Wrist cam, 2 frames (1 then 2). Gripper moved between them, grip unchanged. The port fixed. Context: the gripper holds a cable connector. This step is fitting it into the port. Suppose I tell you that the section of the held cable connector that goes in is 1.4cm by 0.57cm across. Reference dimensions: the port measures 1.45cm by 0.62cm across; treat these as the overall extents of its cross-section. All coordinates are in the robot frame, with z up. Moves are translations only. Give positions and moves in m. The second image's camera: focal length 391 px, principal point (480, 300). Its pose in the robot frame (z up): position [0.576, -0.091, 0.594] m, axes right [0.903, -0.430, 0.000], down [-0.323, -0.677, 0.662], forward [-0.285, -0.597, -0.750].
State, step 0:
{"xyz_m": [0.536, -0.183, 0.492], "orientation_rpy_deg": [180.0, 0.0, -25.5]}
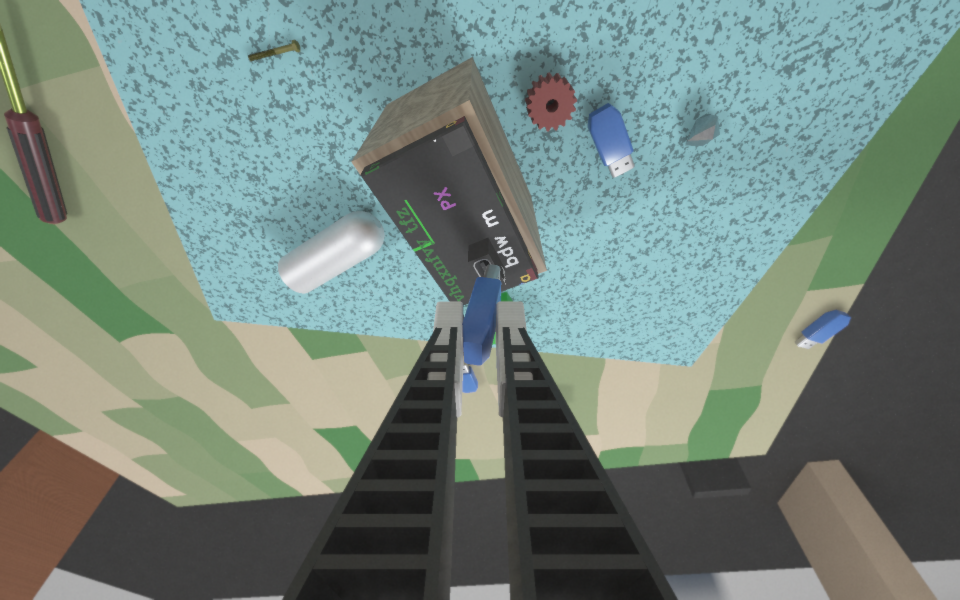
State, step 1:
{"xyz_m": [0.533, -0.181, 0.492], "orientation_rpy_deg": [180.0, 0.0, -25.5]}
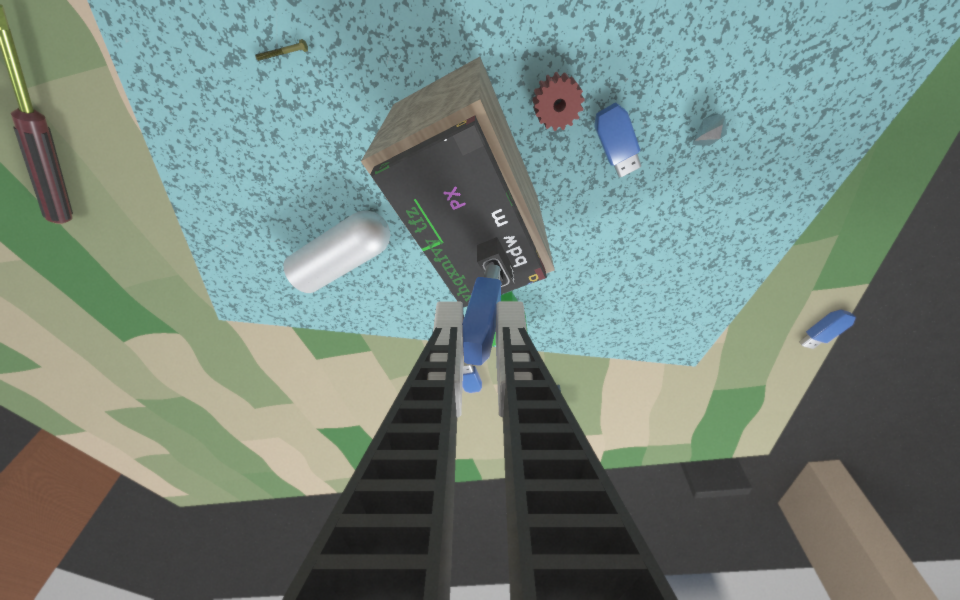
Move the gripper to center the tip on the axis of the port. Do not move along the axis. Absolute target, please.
[0.533, -0.184, 0.492]
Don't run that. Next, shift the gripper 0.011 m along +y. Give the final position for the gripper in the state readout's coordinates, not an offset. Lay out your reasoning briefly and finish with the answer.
Now at [0.533, -0.181, 0.492]
Move by [0.000, 0.011, 0.000]
x: 0.533 + 0.000 = 0.533
y: -0.181 + 0.011 = -0.170
z: 0.492 + 0.000 = 0.492
So: [0.533, -0.170, 0.492]
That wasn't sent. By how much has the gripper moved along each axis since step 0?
[-0.003, 0.002, 0.000]
